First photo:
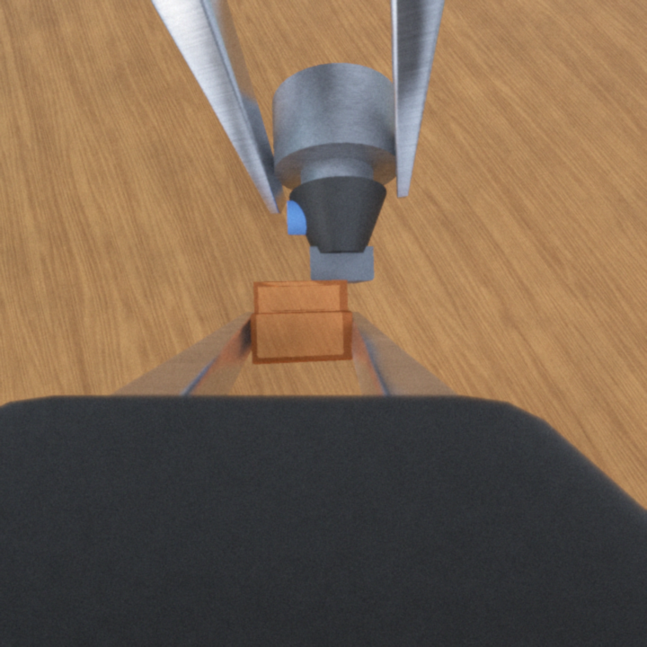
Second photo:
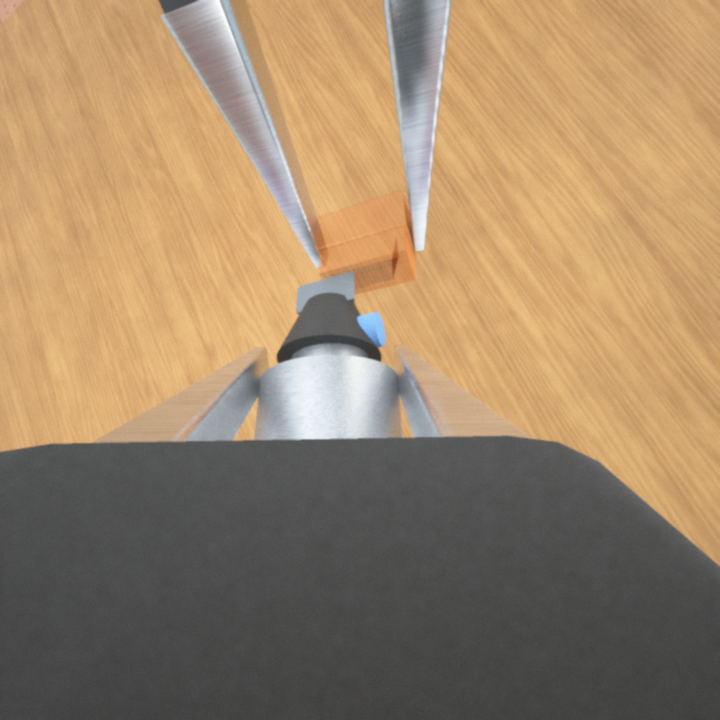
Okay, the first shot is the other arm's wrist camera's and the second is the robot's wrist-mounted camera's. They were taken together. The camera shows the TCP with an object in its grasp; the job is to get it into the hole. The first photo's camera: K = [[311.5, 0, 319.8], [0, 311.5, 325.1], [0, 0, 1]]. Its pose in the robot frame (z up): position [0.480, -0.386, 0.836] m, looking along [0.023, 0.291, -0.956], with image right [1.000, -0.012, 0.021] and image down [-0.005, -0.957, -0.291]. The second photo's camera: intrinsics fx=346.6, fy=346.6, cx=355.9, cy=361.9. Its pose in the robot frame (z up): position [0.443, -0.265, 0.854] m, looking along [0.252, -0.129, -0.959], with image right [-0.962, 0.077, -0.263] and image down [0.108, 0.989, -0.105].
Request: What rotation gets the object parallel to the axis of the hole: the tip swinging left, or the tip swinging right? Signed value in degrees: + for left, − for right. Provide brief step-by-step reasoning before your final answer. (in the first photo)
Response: Tip at (340, 282)
50 mm back along its center line: (336, 175)
If it were straight, that would be at (336, 175)
The difference has a component of 0.0 px left
At about 2.14 px/mm, that's 0.0 / 2.14 = 0.0 mm
Its tail end leans asin(0.0 / 50) = 0° that way
So: 0
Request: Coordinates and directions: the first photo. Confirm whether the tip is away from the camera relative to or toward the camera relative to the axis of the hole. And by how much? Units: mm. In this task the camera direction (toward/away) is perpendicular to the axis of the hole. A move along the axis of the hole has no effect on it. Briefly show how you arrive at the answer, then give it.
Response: The first photo: tip at (340, 282), hole at (299, 283)
The second photo: tip at (330, 285), hole at (368, 276)
Let g be the gap along the axis, d the offset away from the first photo's camera, and s the offset to the right in the first photo
s ≈ 19.0 mm
In the first photo it looks 0.1 mm out along the axis: 0.99 g - 0.12 d + 0.01 s = 0.1
In the second photo it looks 3.2 mm out along the axis: 0.78 g + 0.62 d + 0.12 s = 3.2
Solving: g = 0.1 mm, d = 1.4 mm
So: 1.4 mm away
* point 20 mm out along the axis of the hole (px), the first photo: (298, 240)
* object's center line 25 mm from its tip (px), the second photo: (329, 330)
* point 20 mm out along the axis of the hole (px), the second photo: (370, 313)
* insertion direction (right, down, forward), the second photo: [-0.02, -0.90, 0.43]
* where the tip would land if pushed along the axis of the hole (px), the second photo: (330, 285)
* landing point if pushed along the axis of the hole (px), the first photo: (340, 282)
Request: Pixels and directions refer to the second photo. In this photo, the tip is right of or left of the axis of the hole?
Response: left
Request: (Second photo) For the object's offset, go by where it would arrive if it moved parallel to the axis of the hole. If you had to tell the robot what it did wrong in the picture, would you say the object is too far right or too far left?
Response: I'd say it's too far left.
